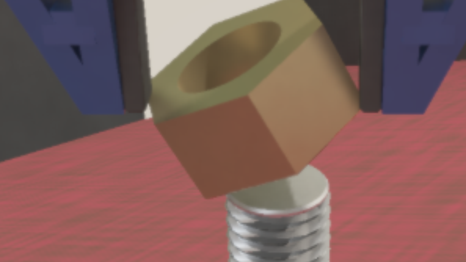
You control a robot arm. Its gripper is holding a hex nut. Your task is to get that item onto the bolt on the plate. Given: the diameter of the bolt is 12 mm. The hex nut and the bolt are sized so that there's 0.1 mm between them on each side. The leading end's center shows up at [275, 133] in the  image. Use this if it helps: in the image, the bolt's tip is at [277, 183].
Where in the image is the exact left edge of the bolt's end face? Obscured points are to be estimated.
[225, 185]

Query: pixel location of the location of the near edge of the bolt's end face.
[278, 211]

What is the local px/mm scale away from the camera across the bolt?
4.7

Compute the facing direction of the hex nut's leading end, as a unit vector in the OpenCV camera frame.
[0.45, 0.73, 0.52]

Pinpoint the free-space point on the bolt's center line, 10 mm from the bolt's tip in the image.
[275, 103]

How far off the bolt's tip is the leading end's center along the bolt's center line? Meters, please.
0.006 m

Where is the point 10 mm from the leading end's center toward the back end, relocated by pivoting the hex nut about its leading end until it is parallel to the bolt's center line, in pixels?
[273, 47]

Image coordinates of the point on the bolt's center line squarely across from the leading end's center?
[275, 133]

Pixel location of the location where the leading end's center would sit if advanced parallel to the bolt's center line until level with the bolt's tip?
[277, 183]

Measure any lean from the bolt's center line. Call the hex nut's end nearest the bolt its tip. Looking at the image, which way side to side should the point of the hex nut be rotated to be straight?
Left

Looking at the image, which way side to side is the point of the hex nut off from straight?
Right

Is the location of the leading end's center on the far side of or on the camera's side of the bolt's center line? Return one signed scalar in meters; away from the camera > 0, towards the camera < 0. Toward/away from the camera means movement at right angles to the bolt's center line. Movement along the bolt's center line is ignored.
0.000

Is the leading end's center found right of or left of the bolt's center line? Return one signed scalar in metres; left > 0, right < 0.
0.000
